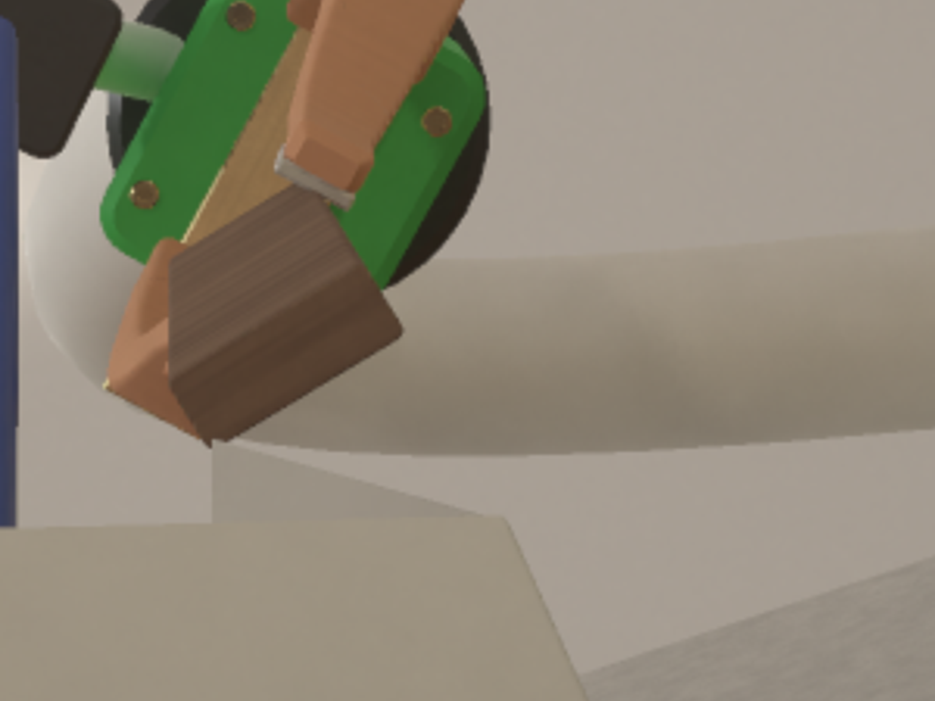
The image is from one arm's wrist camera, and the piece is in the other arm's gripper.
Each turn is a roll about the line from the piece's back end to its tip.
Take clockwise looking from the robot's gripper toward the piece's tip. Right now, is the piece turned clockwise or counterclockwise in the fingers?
Counterclockwise

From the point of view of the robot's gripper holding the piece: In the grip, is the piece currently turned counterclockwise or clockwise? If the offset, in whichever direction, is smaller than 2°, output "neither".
Counterclockwise

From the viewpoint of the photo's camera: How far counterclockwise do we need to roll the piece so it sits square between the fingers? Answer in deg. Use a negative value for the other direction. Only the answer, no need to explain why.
+30
